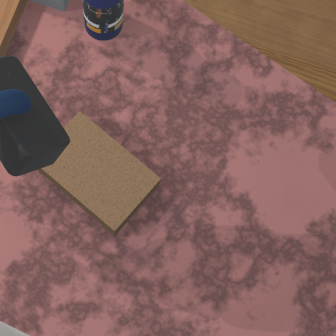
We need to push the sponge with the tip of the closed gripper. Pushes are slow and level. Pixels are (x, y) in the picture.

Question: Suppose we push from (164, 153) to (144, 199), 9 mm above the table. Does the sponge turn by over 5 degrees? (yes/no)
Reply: yes
